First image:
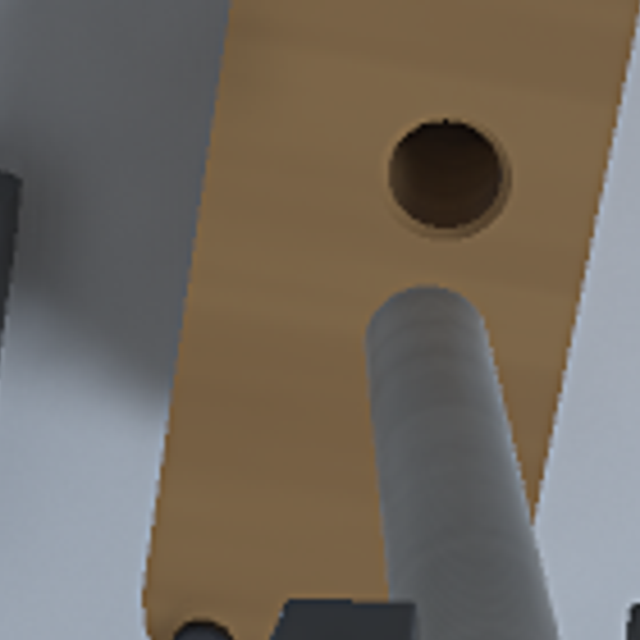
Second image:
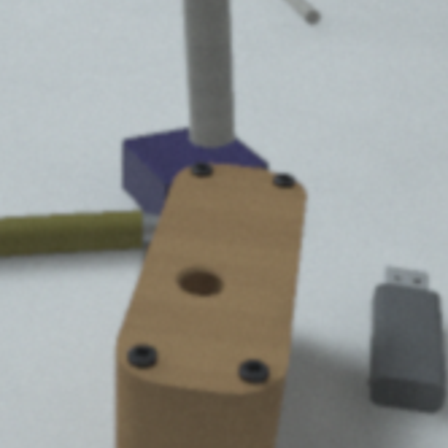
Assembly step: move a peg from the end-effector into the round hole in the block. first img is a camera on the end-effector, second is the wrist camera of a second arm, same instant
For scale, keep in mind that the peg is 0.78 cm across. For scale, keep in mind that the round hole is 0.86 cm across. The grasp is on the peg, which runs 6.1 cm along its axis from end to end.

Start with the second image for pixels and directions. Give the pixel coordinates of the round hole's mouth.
(202, 280)
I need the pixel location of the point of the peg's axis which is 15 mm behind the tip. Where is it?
(208, 55)
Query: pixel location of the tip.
(212, 136)
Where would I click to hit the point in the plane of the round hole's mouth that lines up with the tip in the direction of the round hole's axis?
(202, 277)
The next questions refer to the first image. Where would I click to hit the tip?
(425, 343)
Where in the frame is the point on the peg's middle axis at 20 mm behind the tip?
(449, 486)
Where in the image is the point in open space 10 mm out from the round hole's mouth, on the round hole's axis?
(438, 222)
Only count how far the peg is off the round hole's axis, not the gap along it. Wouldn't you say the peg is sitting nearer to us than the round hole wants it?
No
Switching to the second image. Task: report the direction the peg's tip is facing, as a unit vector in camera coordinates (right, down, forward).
[0.02, 0.74, 0.67]
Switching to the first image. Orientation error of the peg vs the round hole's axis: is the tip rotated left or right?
left
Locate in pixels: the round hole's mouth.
(444, 177)
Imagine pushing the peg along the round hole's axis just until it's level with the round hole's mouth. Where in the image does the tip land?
(444, 193)
